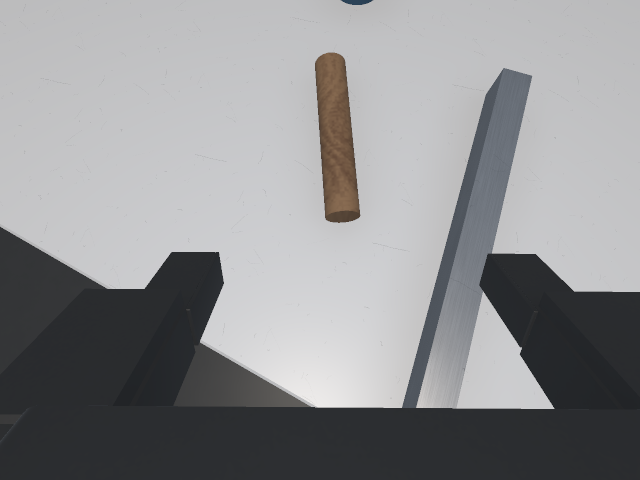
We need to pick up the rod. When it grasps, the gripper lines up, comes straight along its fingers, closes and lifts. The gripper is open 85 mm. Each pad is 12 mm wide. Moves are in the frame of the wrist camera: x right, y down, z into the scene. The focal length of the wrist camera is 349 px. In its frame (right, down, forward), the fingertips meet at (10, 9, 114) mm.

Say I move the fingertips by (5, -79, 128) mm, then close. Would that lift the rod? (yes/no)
no
